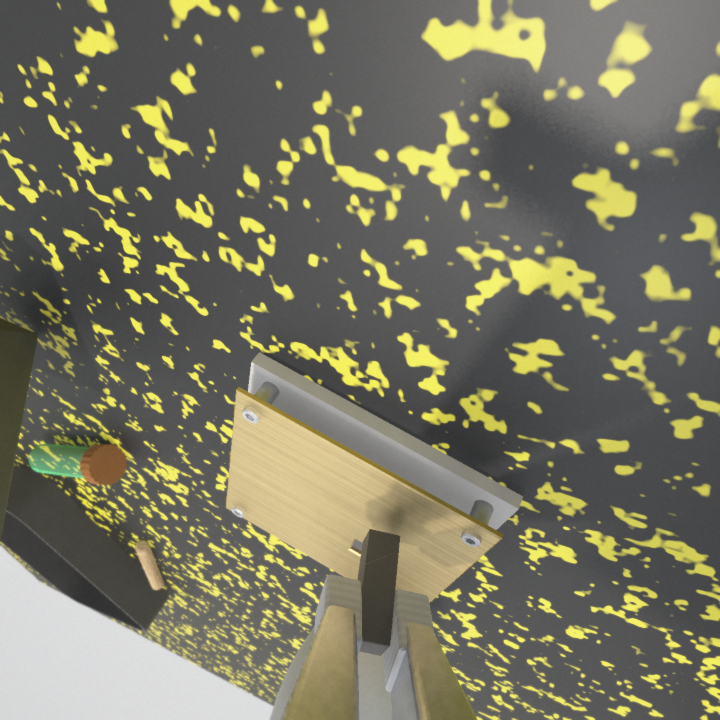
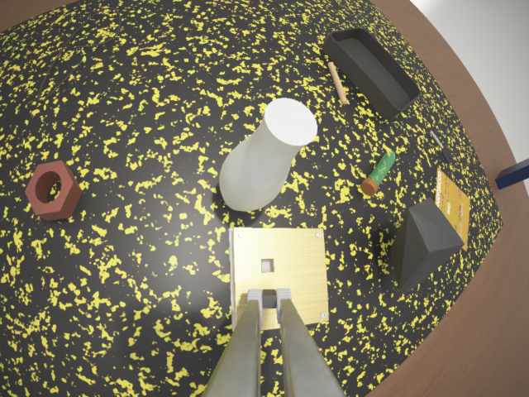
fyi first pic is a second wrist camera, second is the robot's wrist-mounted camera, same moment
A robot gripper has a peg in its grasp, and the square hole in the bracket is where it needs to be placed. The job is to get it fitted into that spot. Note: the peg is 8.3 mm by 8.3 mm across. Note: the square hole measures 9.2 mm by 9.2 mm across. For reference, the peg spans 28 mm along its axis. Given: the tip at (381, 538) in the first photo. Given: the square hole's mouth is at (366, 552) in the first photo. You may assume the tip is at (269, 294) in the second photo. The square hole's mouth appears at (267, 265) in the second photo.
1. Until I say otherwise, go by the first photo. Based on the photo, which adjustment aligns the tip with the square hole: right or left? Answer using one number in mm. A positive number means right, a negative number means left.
-1.9

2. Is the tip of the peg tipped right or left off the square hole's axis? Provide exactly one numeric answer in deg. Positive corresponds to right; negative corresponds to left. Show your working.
Tip at (381, 538)
20 mm back along its center line: (372, 614)
If it were straight, that would be at (347, 606)
The difference has a component of 25.9 px right
At about 4.12 px/mm, that's 25.9 / 4.12 = 6.3 mm
Its tail end leans asin(6.3 / 20) = 18° that way, so its tip points left
=> -18

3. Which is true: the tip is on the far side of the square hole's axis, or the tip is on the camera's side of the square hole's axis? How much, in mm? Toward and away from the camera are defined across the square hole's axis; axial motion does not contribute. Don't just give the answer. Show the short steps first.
The first photo: tip at (381, 538), square hole at (366, 552)
The second photo: tip at (269, 294), square hole at (267, 265)
Let g be the gap along the axis, d the offset away from the first photo's camera, and s the offset to the right in the first photo
s ≈ 1.9 mm
In the first photo it looks -5.1 mm out along the axis: 0.93 g + 0.38 d = -5.1
In the second photo it looks 20.8 mm across the axis (down is positive): -1.0 d - 0.03 s = 20.8
Solving: g = 3.0 mm, d = -20.9 mm
=> 20.9 mm to the camera's side

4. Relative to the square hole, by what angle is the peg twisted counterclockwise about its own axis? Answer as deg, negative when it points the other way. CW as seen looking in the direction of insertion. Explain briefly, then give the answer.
Across its tip, its midline runs from (366, 534) to (396, 541)
Matched to the square hole, that would run from (366, 534) to (396, 541)
So it's rolled about 0°
=> 0
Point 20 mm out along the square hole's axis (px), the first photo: (335, 614)
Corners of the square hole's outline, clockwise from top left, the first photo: (355, 539), (383, 555), (376, 565), (349, 549)
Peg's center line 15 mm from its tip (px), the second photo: (269, 298)
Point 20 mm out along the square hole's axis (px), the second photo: (277, 264)
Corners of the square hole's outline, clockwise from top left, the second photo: (261, 259), (273, 259), (274, 271), (262, 272)
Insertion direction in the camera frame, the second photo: [-0.30, 0.28, 0.91]
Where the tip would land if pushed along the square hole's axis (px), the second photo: (267, 294)
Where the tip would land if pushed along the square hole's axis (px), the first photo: (385, 529)
